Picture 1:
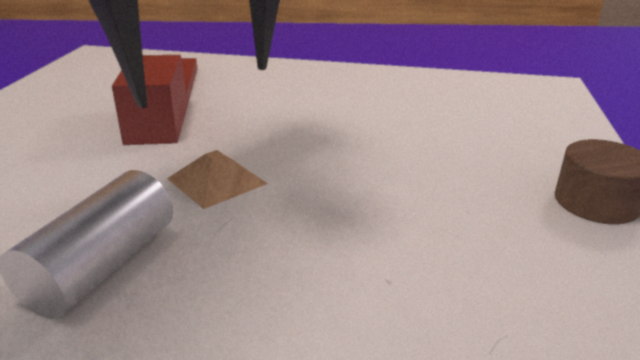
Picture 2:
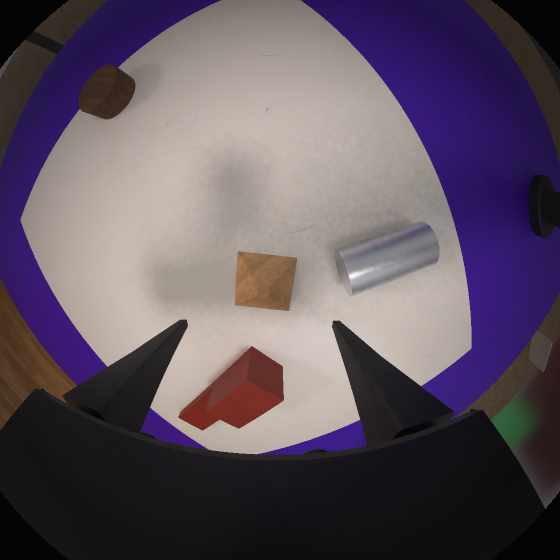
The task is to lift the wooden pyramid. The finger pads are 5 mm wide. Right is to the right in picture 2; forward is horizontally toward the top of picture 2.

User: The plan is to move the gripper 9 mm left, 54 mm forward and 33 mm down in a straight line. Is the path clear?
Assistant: Yes
